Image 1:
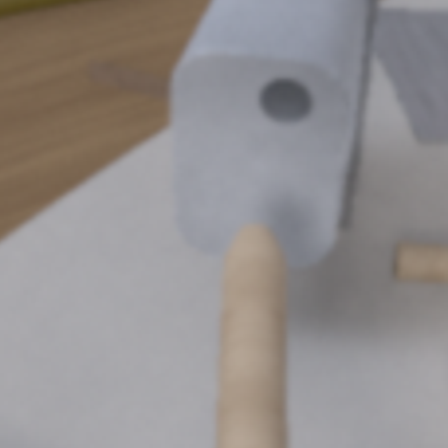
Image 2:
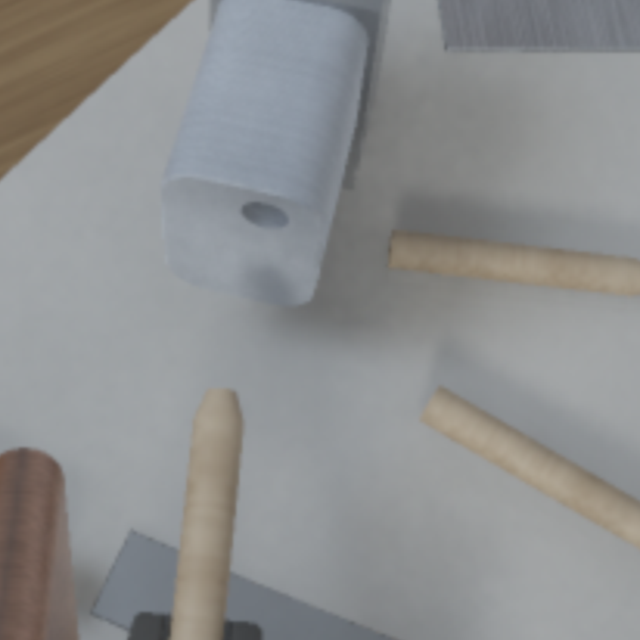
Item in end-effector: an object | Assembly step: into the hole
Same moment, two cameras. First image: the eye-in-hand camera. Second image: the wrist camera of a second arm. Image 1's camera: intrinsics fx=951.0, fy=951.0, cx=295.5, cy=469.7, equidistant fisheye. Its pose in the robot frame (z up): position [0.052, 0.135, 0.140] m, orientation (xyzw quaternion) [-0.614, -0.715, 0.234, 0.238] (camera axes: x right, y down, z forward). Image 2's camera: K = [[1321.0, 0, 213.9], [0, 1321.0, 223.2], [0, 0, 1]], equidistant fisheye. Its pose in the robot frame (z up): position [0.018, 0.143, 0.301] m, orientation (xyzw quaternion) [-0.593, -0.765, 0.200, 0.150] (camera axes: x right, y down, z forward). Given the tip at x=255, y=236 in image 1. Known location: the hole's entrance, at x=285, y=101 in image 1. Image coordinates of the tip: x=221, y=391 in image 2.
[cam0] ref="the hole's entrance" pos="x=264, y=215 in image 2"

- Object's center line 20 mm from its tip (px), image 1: x=253, y=319
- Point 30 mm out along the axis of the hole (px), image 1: x=262, y=177
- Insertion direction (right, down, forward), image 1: [0.13, -0.77, 0.63]
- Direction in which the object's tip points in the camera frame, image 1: [-0.01, -0.85, 0.53]
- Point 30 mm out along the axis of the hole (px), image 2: x=232, y=333
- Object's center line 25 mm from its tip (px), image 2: x=210, y=505
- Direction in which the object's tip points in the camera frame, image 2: [0.10, -0.92, 0.37]
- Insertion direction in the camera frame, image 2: [0.25, -0.85, 0.47]
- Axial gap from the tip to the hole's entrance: 41 mm
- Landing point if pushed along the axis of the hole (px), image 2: x=267, y=227
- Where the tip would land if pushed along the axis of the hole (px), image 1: x=287, y=123
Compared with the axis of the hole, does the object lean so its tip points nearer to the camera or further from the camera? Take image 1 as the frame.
Nearer
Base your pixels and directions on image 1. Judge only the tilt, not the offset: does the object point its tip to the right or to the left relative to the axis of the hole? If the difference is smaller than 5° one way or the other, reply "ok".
Left
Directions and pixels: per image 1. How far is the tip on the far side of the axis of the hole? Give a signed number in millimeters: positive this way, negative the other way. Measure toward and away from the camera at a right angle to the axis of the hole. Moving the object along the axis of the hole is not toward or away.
5
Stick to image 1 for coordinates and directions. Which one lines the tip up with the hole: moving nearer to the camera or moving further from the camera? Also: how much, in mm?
5 mm nearer
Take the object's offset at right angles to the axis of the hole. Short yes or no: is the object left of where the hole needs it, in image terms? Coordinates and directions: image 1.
No
